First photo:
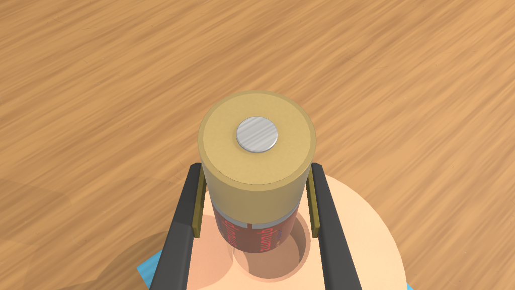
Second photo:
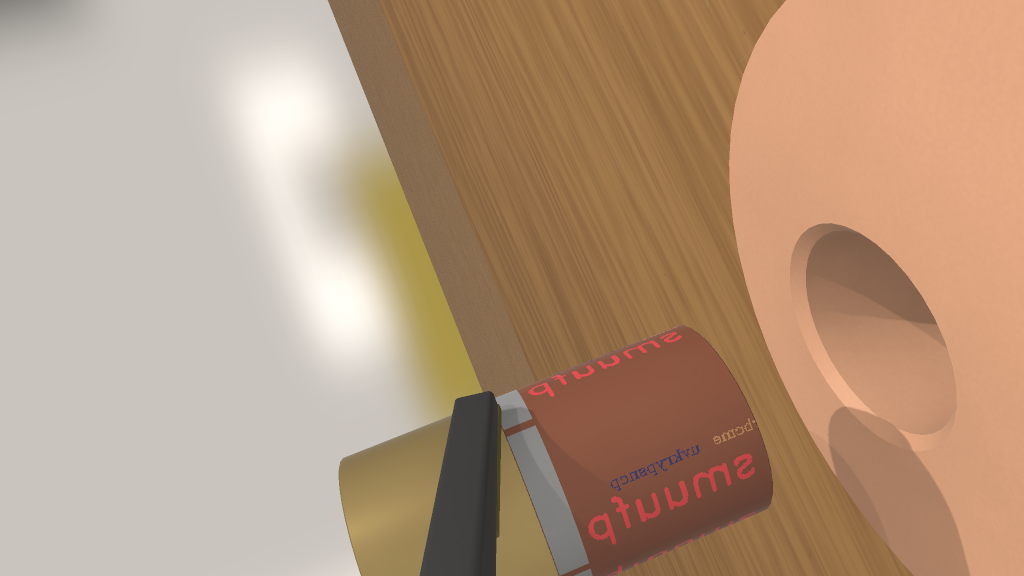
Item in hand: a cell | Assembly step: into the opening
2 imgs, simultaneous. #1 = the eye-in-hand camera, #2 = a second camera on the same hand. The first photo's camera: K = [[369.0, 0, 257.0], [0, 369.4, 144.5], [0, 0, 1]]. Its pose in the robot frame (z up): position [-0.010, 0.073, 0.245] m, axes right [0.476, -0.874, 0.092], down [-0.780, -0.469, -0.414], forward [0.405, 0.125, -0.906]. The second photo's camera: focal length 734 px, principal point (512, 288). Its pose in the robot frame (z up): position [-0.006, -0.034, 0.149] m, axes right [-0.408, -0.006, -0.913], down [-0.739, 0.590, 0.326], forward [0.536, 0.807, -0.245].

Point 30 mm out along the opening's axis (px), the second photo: (698, 404)
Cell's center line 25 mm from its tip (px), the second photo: (582, 471)
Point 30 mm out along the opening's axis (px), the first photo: (270, 216)
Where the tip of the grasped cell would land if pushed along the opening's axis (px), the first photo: (255, 233)
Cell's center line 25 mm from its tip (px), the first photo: (255, 189)

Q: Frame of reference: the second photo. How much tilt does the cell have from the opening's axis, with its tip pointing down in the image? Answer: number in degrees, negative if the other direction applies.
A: 0

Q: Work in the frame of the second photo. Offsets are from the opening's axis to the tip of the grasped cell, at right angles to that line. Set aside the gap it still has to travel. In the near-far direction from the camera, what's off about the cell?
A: It's too far from the camera.

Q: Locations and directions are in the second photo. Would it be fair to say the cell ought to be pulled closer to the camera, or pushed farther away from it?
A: pulled
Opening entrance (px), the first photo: (268, 238)
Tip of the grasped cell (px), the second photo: (718, 415)

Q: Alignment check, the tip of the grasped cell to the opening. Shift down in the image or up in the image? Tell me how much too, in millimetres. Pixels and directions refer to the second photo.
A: 2.9 mm up

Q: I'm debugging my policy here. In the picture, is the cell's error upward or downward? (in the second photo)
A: Downward
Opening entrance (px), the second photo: (861, 336)
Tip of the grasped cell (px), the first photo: (255, 213)
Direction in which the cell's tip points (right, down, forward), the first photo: [-0.01, 0.51, 0.86]
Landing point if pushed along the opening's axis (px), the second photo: (852, 359)

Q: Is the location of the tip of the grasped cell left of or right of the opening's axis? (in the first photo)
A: Left

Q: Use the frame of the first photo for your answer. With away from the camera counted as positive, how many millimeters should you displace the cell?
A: -2.3 mm
